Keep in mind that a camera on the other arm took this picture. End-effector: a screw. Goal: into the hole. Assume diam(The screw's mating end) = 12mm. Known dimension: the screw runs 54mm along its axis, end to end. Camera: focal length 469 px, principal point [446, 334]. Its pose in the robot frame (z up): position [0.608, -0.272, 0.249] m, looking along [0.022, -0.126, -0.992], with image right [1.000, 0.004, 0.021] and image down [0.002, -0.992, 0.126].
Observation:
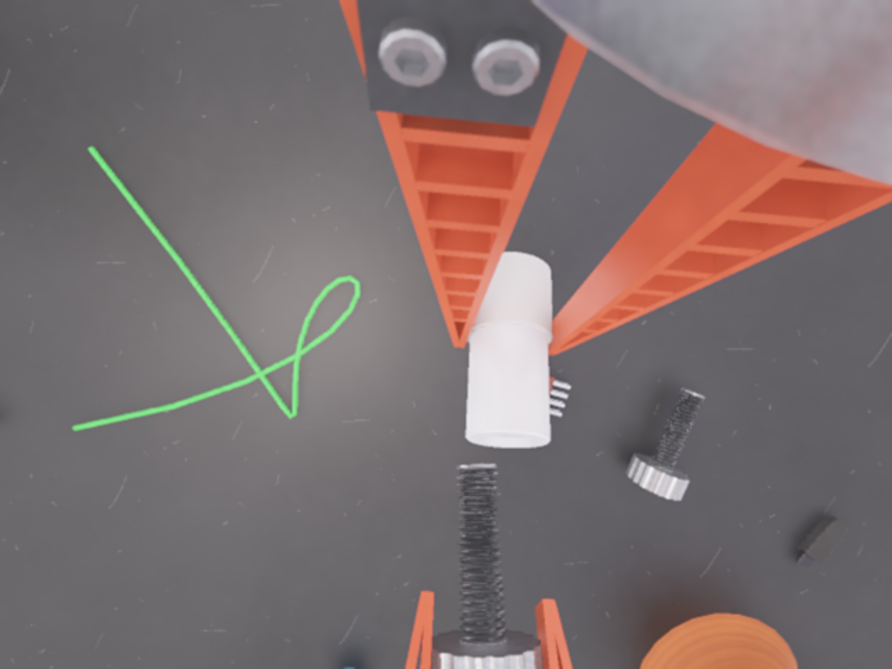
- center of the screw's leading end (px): [476, 465]
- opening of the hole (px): [507, 440]
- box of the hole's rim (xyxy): [485, 436, 529, 444]
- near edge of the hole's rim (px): [508, 436]
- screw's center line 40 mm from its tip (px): [482, 629]
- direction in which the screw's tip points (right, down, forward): [-0.02, -0.94, 0.35]
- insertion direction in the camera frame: [0.06, -0.92, 0.39]

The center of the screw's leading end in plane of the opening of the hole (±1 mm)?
no
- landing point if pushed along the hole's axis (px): [477, 440]
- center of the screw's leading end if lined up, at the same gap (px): [507, 466]

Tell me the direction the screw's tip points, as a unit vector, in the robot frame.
[-0.01, 0.89, -0.46]

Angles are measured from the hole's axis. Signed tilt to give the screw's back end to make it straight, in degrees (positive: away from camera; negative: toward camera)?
-3.0°

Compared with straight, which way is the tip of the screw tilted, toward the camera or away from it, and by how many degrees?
Toward the camera, 3.0°

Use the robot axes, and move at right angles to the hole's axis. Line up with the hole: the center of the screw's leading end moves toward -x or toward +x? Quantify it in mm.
+x, 8.3 mm

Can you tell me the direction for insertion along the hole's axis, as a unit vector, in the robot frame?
[0.07, 0.86, -0.50]

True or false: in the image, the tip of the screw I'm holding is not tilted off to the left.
False

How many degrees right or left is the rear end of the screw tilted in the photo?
4.3° right.

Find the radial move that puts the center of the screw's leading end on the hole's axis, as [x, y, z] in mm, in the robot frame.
[8.3, 0.7, 2.4]

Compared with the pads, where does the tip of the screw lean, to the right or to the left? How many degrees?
left, 4.7°
